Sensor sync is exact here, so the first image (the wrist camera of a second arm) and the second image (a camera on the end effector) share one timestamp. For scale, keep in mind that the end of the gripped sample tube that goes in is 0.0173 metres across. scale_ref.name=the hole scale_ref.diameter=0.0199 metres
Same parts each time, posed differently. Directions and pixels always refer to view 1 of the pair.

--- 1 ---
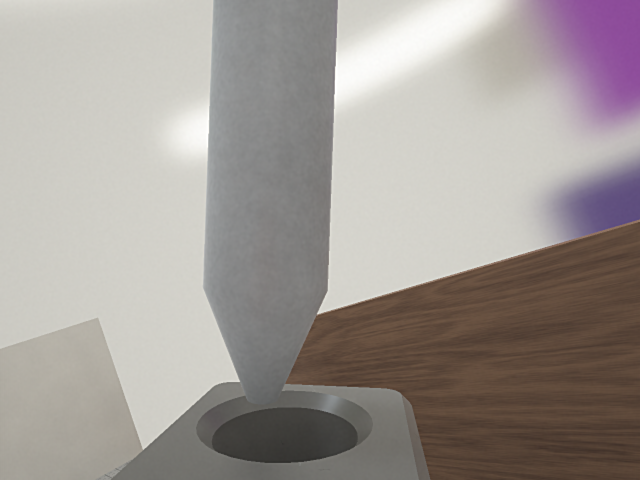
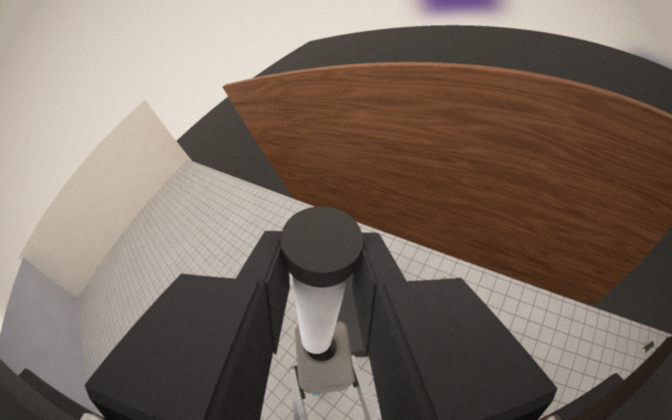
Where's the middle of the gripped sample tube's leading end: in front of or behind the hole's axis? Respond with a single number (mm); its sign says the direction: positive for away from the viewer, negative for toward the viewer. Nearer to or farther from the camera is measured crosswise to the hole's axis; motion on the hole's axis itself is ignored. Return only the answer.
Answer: 1.0

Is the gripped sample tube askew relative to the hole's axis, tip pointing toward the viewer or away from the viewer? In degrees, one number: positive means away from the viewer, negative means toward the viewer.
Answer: 0

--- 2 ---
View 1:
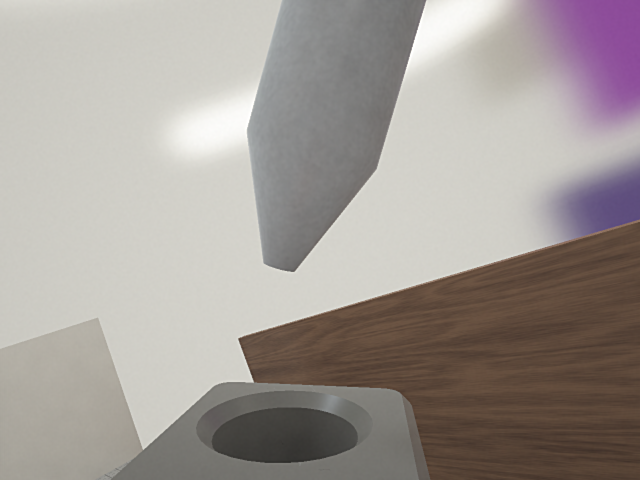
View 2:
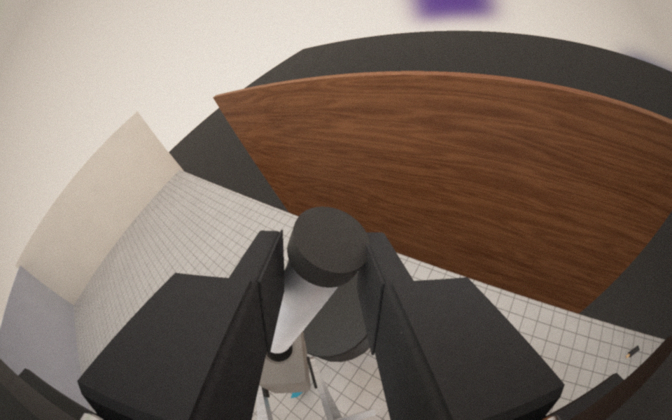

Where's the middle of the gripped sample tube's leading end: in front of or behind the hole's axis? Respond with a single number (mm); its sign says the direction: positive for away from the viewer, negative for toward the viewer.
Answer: -3.3

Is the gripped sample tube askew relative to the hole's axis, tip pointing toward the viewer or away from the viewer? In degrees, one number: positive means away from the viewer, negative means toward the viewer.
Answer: 6
